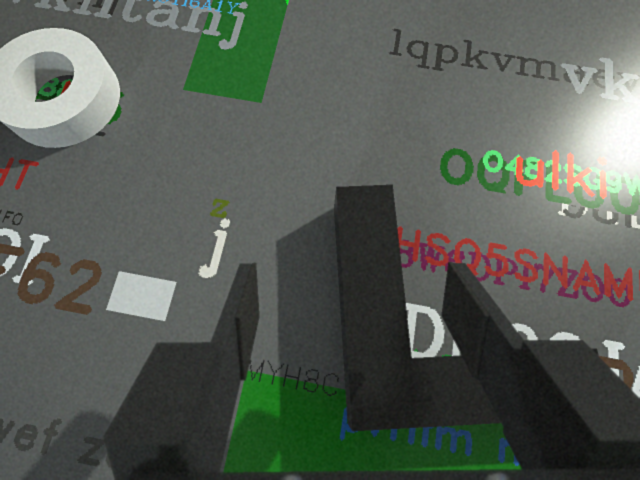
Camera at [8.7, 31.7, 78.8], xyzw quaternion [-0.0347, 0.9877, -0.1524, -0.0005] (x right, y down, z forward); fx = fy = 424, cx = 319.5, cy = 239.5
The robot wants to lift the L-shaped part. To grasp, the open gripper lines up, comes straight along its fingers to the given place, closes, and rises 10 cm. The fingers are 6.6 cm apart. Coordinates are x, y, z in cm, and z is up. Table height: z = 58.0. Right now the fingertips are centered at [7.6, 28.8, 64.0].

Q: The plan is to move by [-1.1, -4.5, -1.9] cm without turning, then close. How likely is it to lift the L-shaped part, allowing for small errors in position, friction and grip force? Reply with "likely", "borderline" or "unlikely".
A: unlikely

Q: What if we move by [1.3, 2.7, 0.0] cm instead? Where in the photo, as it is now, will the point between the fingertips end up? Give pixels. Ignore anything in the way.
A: [310, 367]

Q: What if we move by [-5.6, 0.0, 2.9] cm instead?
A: [556, 284]

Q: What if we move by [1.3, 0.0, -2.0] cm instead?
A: [314, 295]
